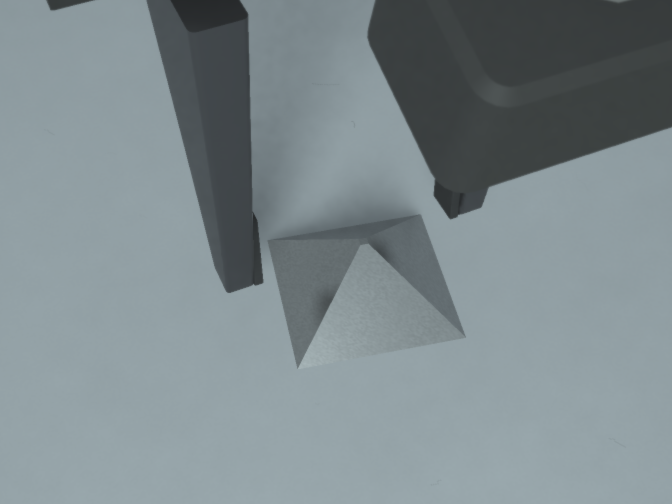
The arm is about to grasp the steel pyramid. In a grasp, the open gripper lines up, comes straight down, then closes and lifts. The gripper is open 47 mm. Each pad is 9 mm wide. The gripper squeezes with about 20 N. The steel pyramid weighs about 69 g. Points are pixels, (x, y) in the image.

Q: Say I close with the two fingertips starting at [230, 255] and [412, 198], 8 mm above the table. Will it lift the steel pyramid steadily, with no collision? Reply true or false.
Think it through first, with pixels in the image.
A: Way in: clear.
The fingers overlap it by 1 mm from their tips.
They meet a corner or a slope.
That's too steep for friction to hold.
Answer: false
